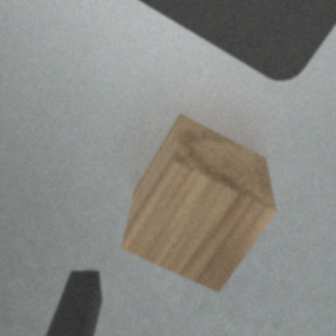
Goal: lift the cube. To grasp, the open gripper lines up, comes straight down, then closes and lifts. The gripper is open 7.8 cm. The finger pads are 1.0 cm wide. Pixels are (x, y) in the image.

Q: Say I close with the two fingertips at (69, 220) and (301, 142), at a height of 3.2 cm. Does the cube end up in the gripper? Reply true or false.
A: false
